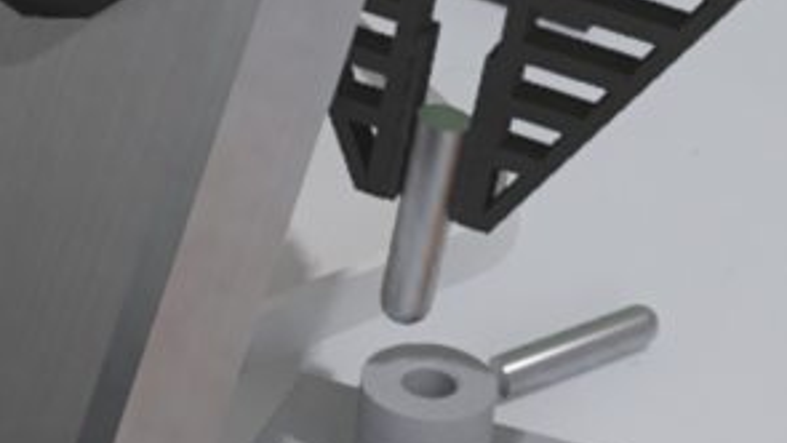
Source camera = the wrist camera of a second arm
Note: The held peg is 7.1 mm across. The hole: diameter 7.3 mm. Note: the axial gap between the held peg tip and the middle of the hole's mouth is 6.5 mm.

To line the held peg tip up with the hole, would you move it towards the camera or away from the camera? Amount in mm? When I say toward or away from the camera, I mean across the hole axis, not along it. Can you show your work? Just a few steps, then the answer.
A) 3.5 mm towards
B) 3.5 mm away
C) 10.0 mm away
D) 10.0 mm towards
Tip at [401, 320], hole at [429, 380]
Gap along the axis ≈ 6.5 mm
Pushed straight in, it lands at [397, 361]
Its miss has a component of 14.9 px away from the camera
Scale that way ≈ 4.2 px/mm
Offset = 14.9 / 4.2 = 3.5 mm
=> A
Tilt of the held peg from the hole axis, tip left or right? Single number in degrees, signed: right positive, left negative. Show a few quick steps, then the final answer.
Tip at [401, 320]
20 mm back along its center line: [430, 187]
If it were straight, that would be at [416, 184]
The difference has a component of 14.4 px right
At about 8.07 px/mm, that's 14.4 / 8.07 = 1.8 mm
Its tail end leans asin(1.8 / 20) = 5° that way, so its tip points left
=> -5
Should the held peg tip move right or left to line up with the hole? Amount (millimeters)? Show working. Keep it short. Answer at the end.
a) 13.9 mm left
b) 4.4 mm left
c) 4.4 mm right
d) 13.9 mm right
Tip at [401, 320], hole at [429, 380]
Gap along the axis ≈ 6.5 mm
Pushed straight in, it lands at [397, 361]
Its miss has a component of 33.8 px left
Scale that way ≈ 7.6 px/mm
Offset = 33.8 / 7.6 = 4.4 mm
=> c
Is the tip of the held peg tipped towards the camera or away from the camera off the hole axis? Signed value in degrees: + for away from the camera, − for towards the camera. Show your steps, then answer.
If it were straight, the held peg would be seen about 58° from end-on
It's seen about 57° from end-on
Its tail end leans 58 - 57 = 1° towards the camera, so its tip points away from the camera
=> 1
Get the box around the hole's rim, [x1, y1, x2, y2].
[401, 364, 456, 396]
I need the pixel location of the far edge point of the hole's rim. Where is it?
[430, 365]
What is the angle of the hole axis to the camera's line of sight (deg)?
56
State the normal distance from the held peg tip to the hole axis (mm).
5.7
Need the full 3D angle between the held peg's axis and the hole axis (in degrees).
5
